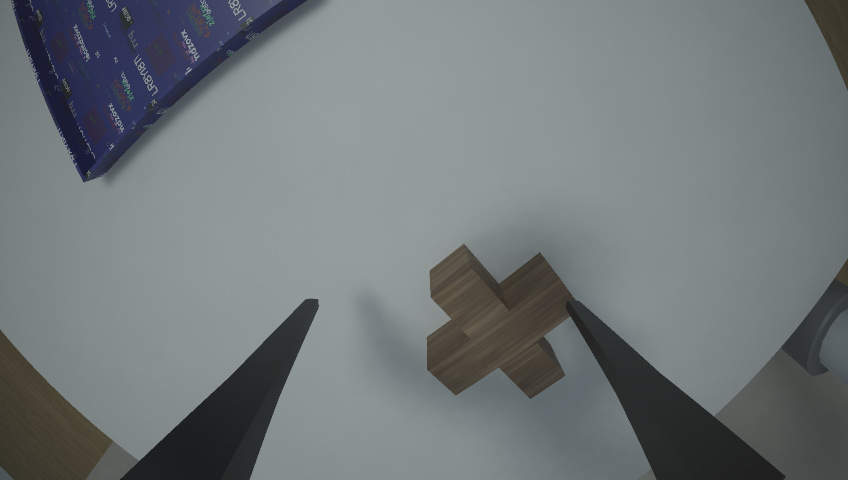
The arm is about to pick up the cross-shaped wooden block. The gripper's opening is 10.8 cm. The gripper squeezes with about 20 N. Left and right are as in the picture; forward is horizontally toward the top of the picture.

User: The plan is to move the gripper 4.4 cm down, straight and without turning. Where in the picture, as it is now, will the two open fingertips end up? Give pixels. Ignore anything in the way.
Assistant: (337, 264) and (540, 266)

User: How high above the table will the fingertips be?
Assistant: 1.1 cm

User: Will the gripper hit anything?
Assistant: Yes.

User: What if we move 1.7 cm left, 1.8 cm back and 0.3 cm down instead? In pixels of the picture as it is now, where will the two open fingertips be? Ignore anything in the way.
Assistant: (289, 332) and (523, 335)

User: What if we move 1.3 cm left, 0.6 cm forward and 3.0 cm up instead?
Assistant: (265, 324) and (560, 328)

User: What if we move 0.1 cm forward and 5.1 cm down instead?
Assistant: (340, 256) and (537, 258)

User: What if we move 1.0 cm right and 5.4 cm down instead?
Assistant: (358, 256) and (552, 258)

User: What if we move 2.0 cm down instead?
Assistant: (328, 282) and (553, 284)

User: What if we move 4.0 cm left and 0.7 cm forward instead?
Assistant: (233, 286) and (478, 292)

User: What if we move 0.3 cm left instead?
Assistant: (312, 302) and (560, 304)
